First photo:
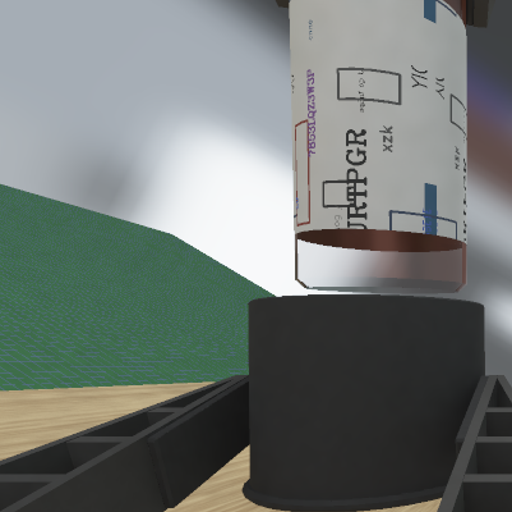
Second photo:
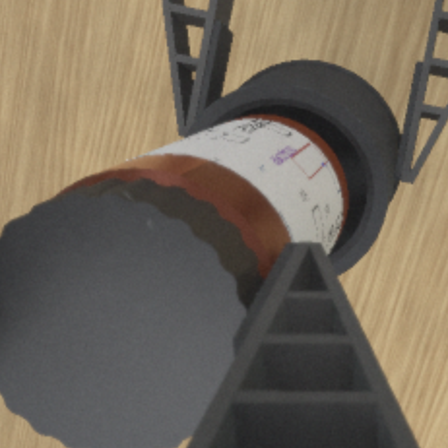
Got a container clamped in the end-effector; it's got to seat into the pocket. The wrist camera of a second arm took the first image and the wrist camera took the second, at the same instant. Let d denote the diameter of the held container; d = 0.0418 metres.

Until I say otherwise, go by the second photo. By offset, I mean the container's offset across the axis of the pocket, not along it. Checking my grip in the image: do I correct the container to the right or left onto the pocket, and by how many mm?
Right, 3 mm

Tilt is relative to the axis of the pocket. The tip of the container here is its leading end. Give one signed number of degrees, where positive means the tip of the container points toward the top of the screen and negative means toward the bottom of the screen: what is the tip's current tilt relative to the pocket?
-4

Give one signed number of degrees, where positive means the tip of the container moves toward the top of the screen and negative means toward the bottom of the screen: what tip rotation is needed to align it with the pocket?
4

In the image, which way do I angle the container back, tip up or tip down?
Tip up
